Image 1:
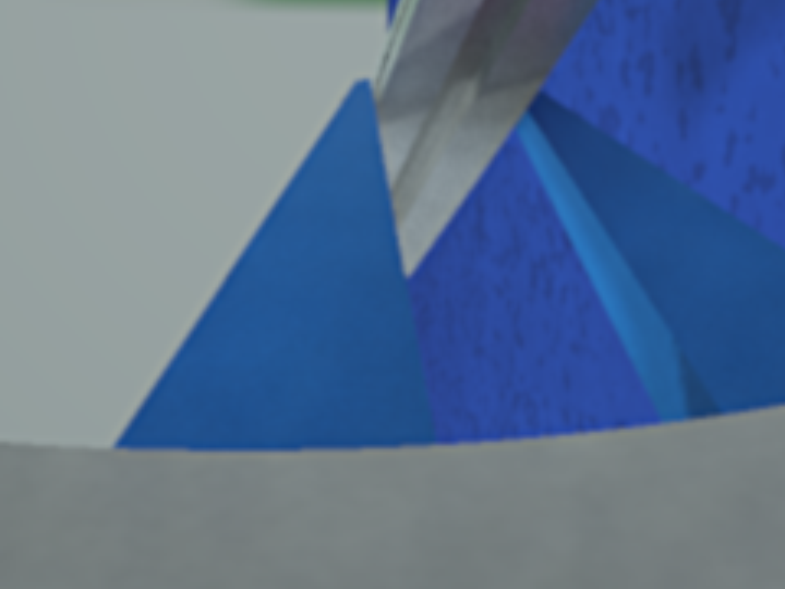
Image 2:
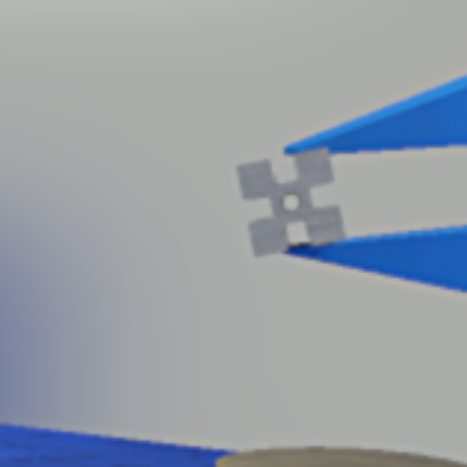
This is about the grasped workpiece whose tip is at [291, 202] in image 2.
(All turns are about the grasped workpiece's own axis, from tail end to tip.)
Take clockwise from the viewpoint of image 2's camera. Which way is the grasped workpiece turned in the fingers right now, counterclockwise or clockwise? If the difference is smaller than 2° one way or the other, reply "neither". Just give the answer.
counterclockwise

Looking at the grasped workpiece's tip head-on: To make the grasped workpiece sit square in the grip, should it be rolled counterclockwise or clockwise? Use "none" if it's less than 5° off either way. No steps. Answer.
clockwise

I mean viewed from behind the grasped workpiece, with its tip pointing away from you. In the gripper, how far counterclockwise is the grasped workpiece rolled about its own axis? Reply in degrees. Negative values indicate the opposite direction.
-14

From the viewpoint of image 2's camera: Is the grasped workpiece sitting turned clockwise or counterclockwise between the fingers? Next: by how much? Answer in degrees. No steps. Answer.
counterclockwise, 14°
